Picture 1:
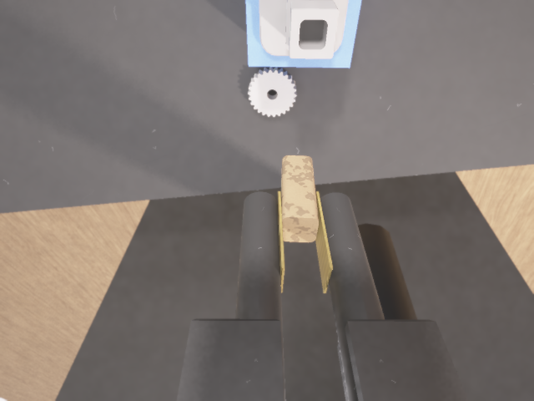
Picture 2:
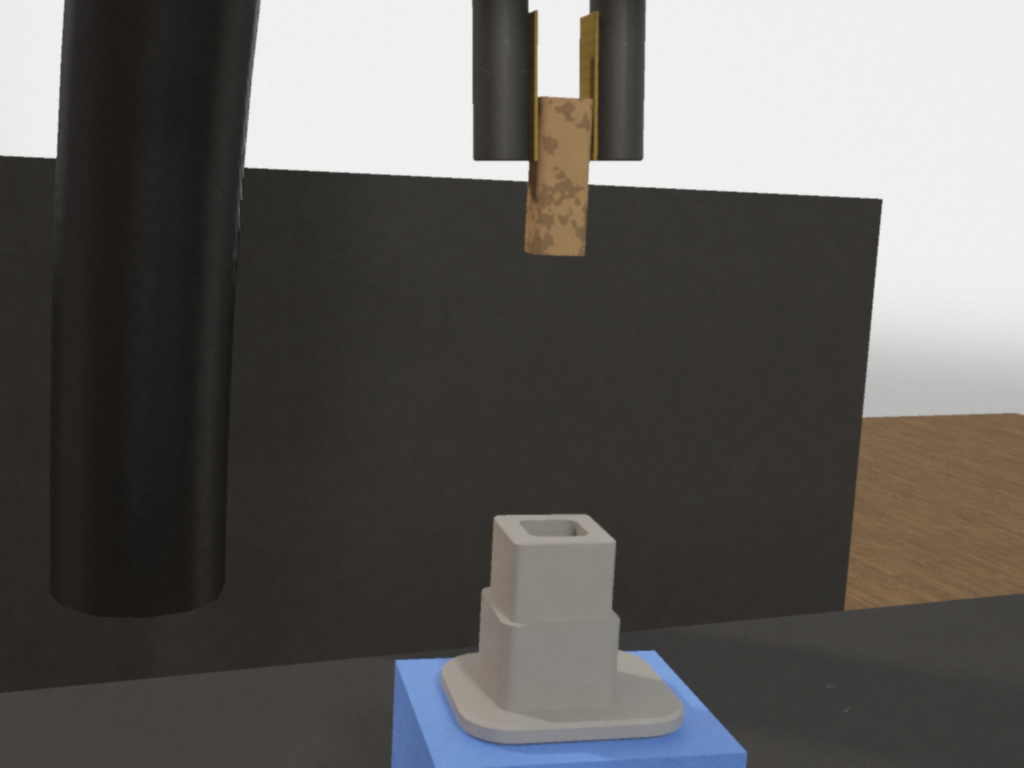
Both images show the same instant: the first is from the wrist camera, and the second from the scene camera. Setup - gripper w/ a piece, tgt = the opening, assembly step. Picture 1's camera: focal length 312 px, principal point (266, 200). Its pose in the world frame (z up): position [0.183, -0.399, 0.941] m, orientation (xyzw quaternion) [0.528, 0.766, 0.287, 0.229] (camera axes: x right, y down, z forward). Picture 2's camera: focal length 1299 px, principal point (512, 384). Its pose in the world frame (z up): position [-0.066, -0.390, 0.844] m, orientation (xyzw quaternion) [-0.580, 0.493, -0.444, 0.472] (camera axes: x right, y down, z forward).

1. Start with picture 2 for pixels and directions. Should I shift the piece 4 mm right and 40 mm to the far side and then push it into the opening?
Not yet. That move goes the wrong way. Move the piece 4 mm right and 40 mm to the near side. Then push it straight in.
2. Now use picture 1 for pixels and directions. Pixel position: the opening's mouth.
(312, 35)
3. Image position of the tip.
(296, 167)
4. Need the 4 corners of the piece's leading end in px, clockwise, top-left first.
(282, 155), (312, 156), (309, 179), (281, 178)
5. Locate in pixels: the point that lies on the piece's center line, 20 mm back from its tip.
(297, 197)
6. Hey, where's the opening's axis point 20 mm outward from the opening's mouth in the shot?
(315, 47)
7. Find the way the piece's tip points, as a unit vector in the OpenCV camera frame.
[0.04, -0.68, 0.73]
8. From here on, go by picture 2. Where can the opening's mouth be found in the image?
(553, 527)
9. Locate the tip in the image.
(554, 253)
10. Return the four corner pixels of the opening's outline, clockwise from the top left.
(516, 520), (574, 519), (591, 536), (531, 536)
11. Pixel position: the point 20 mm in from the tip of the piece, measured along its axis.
(558, 173)
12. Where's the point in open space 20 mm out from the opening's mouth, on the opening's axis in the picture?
(558, 442)
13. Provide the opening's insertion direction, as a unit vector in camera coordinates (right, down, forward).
[-0.05, 0.99, 0.16]
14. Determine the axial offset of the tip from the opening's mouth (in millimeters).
60
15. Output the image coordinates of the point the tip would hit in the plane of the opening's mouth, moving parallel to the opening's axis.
(541, 485)
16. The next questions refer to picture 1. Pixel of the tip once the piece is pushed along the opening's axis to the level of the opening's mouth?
(294, 107)
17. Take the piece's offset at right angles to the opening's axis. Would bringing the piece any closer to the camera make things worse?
No
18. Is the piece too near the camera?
No
